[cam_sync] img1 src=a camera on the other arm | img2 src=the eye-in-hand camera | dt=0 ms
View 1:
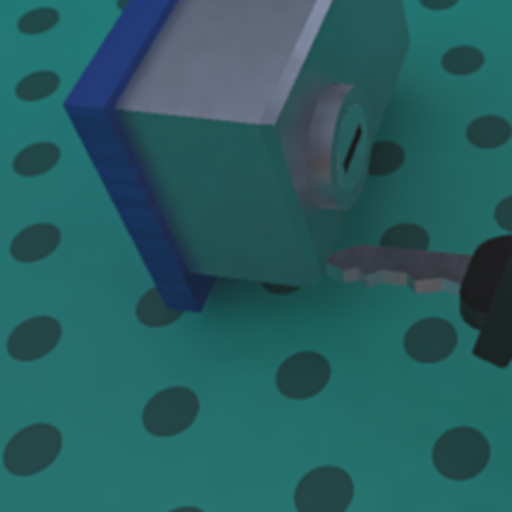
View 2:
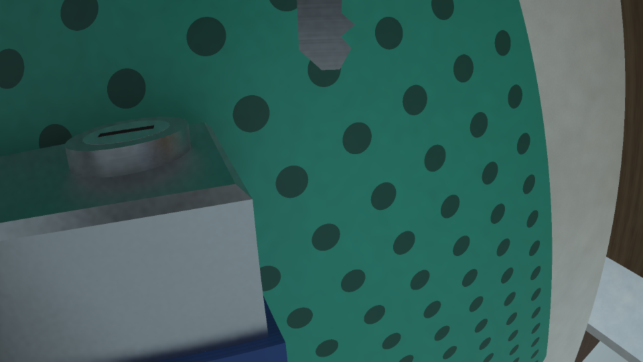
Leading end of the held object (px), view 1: [329, 264]
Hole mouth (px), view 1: [352, 148]
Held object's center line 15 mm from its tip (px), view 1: [435, 274]
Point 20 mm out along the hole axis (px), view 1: [471, 161]
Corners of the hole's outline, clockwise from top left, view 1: [359, 122], [361, 133], [345, 174], [342, 163]
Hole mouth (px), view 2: [126, 131]
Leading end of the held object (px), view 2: [330, 69]
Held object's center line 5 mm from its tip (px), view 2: [329, 34]
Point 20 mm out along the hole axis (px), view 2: [114, 4]
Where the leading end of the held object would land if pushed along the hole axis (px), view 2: [330, 121]
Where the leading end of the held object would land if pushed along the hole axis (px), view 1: [276, 257]
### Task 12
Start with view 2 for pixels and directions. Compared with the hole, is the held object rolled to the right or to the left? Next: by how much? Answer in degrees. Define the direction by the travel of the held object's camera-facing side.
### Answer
23° left
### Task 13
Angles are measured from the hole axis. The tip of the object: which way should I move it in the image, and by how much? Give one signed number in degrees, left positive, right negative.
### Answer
2°
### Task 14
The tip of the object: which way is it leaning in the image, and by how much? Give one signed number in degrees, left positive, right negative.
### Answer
-2°
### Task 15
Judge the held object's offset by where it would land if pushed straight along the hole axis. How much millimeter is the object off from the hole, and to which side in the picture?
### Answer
32 mm to the right
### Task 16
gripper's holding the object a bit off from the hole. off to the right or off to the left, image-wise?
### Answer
to the right
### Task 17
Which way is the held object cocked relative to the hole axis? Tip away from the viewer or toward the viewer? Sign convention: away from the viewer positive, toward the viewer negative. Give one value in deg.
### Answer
0
